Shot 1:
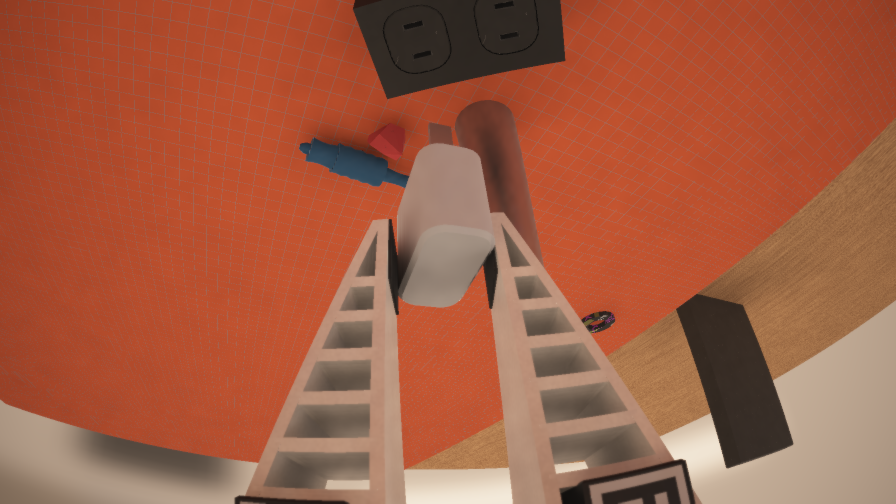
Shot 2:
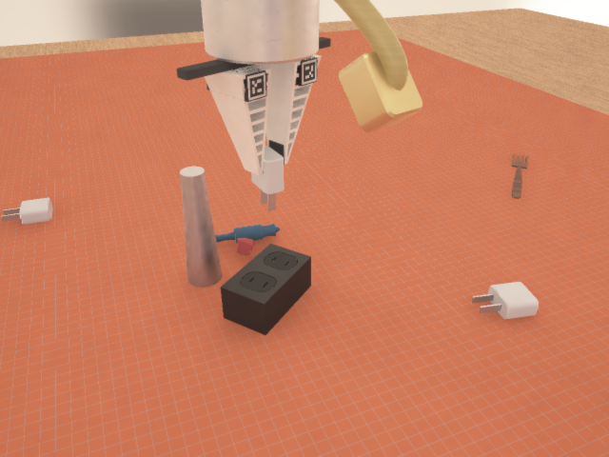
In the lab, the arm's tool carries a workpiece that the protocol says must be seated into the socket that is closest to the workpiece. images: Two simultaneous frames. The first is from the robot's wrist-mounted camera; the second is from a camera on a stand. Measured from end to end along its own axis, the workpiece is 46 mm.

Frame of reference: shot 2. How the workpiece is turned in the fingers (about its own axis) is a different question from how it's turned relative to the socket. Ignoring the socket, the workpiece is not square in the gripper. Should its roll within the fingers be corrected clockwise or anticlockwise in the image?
Anticlockwise

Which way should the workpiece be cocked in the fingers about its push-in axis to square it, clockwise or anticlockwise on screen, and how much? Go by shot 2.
anticlockwise, 17.6°

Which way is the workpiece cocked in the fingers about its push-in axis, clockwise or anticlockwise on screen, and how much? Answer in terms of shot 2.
clockwise, 17.6°

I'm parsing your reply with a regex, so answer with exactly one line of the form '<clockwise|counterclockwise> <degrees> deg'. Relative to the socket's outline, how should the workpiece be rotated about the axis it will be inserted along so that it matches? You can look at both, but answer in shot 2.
counterclockwise 30.1 deg

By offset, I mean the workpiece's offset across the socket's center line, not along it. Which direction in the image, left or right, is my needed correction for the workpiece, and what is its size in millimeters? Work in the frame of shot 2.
Right, 8.5 mm

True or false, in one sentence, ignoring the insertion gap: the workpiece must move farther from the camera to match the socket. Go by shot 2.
False, it must not move farther from the camera.

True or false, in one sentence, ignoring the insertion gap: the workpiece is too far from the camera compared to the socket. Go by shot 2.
True, it is too far from the camera.

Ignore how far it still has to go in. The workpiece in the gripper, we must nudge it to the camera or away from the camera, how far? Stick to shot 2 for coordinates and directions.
To the camera, 5.1 mm.
